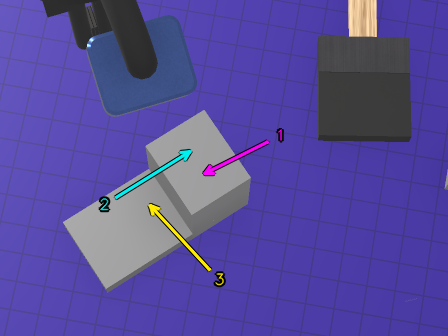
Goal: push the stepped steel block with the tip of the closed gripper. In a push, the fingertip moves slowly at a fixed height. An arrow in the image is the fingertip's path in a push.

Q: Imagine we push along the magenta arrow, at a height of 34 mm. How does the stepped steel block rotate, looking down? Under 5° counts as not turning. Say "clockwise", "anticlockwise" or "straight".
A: straight
